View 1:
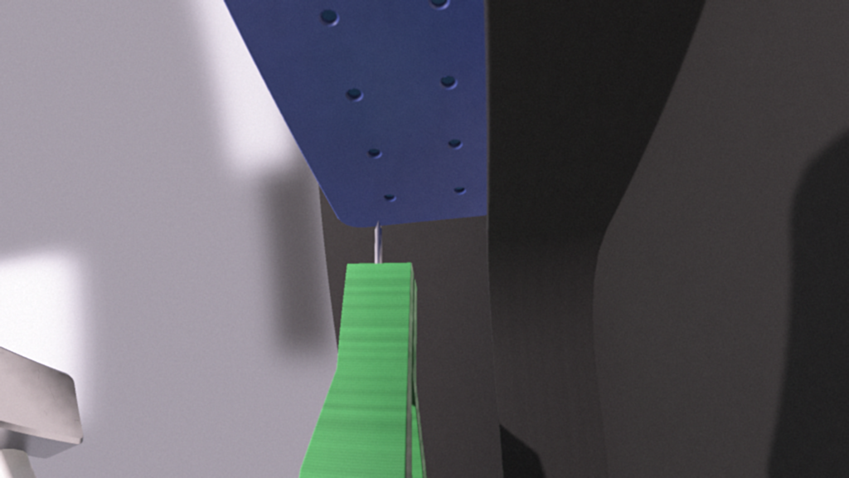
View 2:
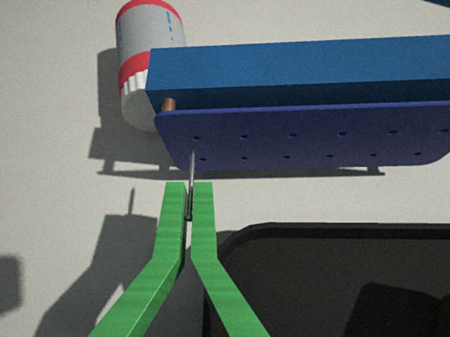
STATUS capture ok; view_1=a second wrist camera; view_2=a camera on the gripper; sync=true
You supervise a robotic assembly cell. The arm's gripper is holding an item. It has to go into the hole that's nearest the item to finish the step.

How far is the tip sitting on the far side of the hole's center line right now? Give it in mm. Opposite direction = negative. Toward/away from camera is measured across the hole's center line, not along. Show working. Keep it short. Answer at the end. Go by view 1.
View 1: tip at (378, 221), hole at (389, 198)
View 2: tip at (193, 149), hole at (196, 138)
Let g be the gap along the axis, d the offset away from view 1's camera, and s the offset to the right in view 1
s ≈ -3.0 mm
In view 1 it looks 6.4 mm out along the axis: 0.83 g + 0.56 d + 0.01 s = 6.4
In view 2 it looks -1.2 mm across the axis (right is positive): -1.0 d - 0.04 s = -1.2
Solving: g = 6.9 mm, d = 1.3 mm
Final answer: 1.3
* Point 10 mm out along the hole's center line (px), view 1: (389, 228)
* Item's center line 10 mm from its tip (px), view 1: (378, 253)
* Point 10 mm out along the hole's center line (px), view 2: (195, 159)
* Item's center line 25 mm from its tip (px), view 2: (189, 210)
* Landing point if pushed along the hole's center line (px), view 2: (193, 134)
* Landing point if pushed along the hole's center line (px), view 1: (379, 200)

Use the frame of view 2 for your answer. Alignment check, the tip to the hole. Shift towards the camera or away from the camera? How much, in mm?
Away, 3.0 mm

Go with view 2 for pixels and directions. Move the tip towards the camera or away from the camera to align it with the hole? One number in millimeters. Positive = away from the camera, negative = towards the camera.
3.0
